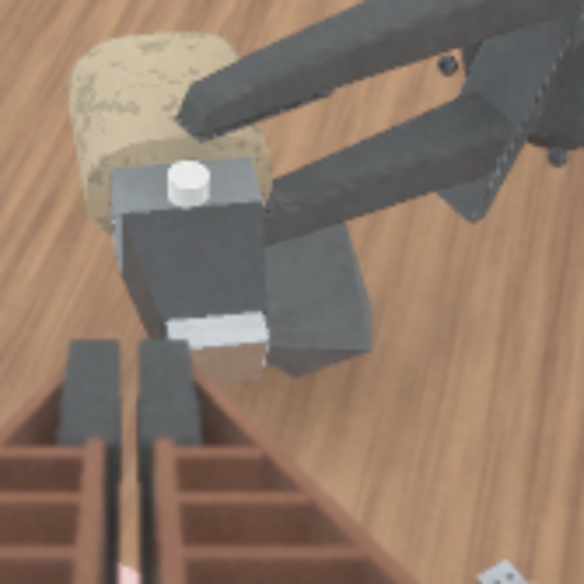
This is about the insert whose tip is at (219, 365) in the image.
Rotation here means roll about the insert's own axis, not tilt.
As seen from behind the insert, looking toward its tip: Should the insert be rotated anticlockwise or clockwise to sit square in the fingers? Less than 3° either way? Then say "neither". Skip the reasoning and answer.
anticlockwise
